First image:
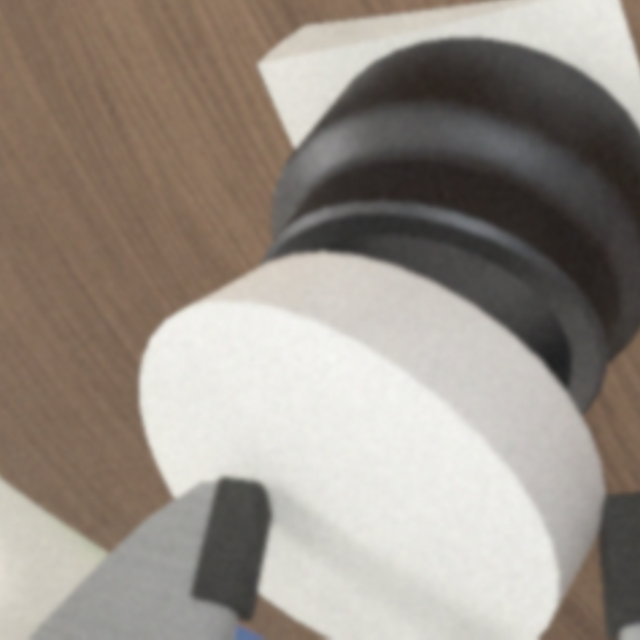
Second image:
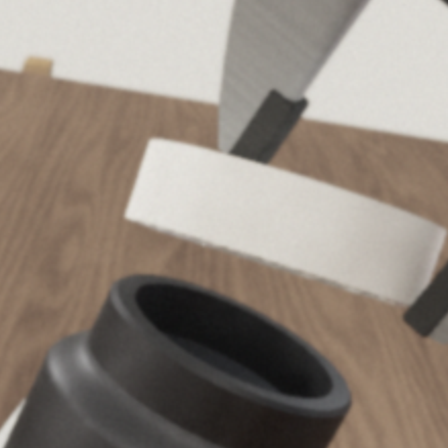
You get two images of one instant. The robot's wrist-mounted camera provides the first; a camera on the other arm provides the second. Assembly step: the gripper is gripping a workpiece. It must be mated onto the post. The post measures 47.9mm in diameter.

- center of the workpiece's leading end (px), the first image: [388, 444]
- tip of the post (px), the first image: [422, 349]
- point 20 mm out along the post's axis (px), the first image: [375, 461]
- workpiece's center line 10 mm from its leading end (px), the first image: [341, 490]
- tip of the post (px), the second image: [233, 338]
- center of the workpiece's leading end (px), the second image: [269, 264]
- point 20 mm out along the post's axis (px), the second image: [285, 241]
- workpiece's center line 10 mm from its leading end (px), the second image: [288, 209]
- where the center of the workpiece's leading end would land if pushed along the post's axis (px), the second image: [229, 339]
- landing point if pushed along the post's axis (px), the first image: [423, 358]
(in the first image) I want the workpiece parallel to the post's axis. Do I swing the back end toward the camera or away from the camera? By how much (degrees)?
away, 7.5°
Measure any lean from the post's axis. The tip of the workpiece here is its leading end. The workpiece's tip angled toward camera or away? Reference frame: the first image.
away
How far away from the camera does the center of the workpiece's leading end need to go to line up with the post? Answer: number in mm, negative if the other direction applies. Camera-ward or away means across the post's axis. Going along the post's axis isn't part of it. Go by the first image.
-1.9
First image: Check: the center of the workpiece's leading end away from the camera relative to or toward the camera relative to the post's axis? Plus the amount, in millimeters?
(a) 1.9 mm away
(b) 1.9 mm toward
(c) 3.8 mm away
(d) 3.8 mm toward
a
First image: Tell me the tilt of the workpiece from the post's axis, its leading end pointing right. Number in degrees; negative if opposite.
15.9
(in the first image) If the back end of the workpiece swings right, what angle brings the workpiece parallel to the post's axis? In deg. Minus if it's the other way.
15.9
